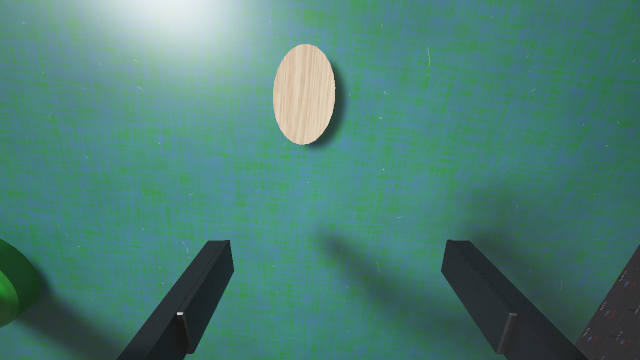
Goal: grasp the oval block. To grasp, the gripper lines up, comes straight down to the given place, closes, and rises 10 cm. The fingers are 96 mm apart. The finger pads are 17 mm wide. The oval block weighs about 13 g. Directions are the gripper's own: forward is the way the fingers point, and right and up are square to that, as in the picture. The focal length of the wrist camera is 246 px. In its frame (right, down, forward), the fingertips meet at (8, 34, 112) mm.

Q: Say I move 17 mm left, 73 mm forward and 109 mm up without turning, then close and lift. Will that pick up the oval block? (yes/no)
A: no

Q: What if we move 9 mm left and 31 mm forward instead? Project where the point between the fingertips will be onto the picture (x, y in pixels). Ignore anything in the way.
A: (319, 221)

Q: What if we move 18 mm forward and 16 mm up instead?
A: (335, 206)
